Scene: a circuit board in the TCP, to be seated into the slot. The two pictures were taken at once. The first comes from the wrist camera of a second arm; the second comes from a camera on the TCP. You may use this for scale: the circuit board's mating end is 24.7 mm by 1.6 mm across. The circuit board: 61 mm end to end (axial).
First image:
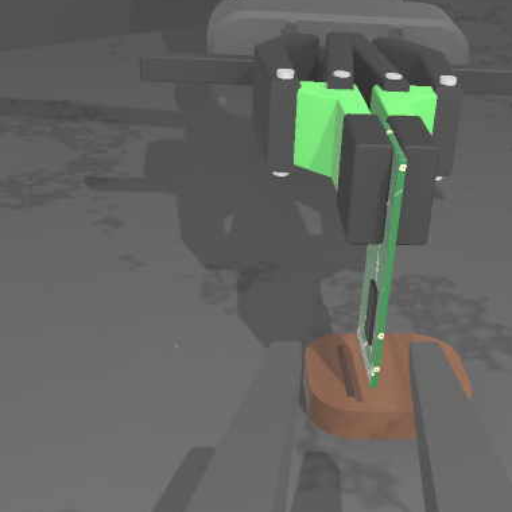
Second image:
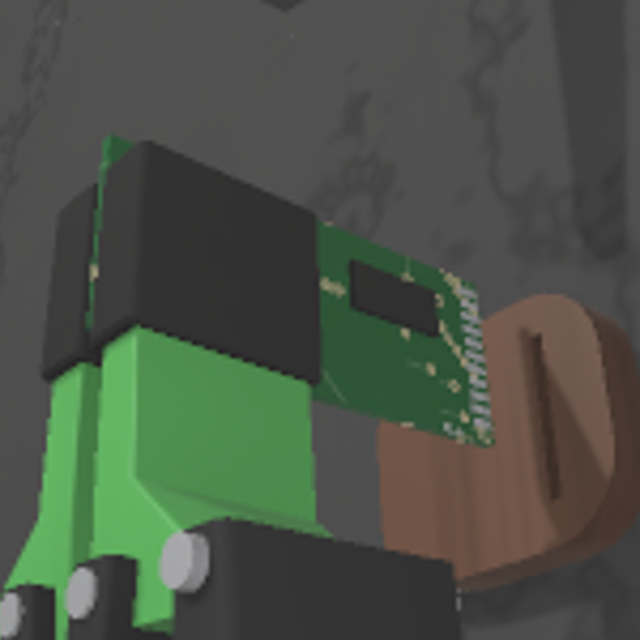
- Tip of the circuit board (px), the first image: [366, 361]
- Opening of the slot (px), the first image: [345, 370]
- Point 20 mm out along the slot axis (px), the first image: [351, 307]
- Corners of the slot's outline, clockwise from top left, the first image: [336, 345], [343, 345], [354, 397], [347, 397]
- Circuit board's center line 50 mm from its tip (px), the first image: [388, 183]
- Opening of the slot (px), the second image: [546, 414]
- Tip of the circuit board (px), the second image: [481, 364]
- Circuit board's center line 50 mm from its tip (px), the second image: [179, 257]
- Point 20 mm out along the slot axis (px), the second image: [446, 382]
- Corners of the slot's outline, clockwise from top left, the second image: [530, 337], [540, 332], [562, 497], [550, 501]
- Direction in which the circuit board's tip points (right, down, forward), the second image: [0.80, 0.36, 0.48]
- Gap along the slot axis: 7.8 mm
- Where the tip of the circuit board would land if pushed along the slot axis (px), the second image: [518, 377]
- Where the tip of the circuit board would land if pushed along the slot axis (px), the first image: [363, 385]

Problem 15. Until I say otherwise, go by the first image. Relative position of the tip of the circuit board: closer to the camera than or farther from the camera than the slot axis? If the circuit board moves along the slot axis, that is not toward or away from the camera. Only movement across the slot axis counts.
Closer

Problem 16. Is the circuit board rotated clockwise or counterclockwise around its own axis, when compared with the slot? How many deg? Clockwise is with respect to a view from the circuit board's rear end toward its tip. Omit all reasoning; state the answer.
0°
